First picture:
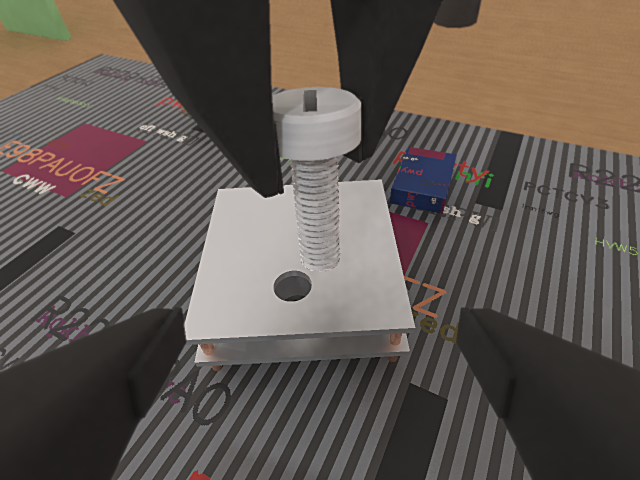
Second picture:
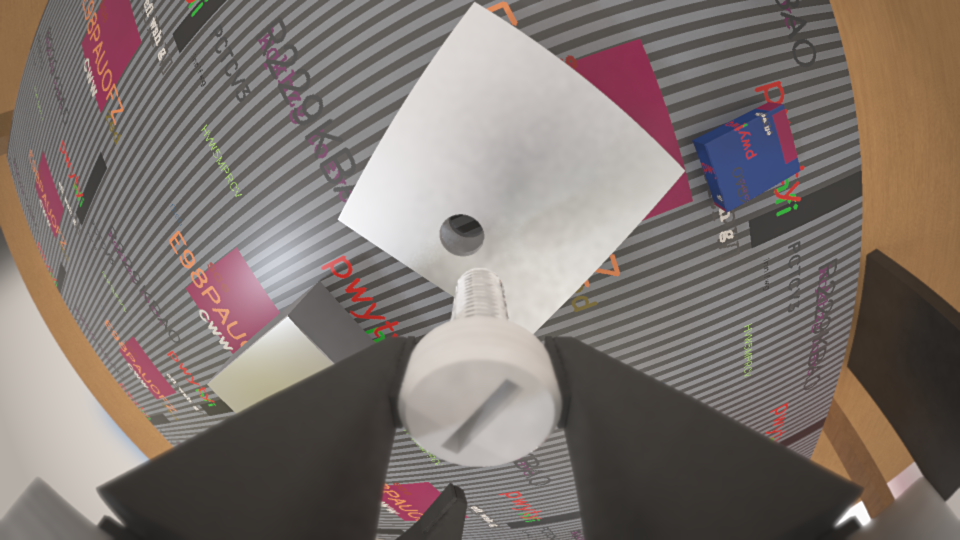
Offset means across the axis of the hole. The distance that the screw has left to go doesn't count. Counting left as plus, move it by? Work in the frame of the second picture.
11.3 mm
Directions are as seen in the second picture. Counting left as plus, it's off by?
-11.3 mm
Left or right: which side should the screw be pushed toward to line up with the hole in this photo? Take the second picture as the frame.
left
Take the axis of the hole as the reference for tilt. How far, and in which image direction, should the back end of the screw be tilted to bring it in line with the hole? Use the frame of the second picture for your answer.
4° to the left
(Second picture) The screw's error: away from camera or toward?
Away from the camera.
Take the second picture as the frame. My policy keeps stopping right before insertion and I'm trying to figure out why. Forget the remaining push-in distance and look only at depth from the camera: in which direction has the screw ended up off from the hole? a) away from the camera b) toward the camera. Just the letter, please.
a
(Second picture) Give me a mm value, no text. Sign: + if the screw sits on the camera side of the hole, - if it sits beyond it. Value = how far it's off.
-7.9
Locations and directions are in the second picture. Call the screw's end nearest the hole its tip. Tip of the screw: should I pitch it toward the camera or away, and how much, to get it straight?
Toward, 9°
